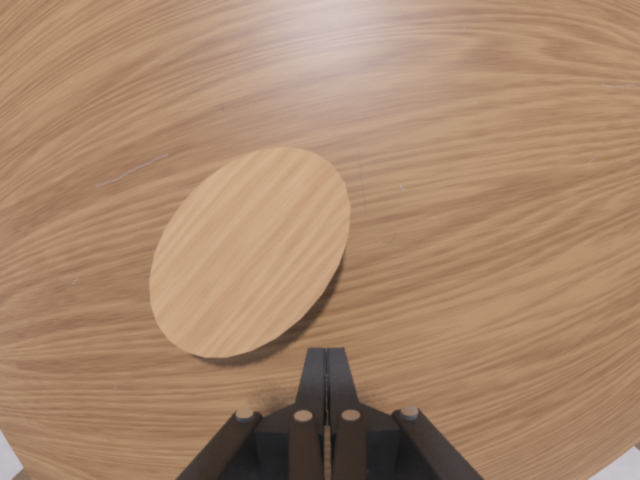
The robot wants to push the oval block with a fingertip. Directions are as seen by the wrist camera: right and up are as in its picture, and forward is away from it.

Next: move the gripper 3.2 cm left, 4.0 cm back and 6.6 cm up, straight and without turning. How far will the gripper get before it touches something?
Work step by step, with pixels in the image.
Path of the gripper's tip: (326, 371) to (210, 191)
Height above the table: 0.5 cm to 3.9 cm
After 1.6 cm, a finger hits the oval block at (287, 328).
Answer: About 1.6 cm
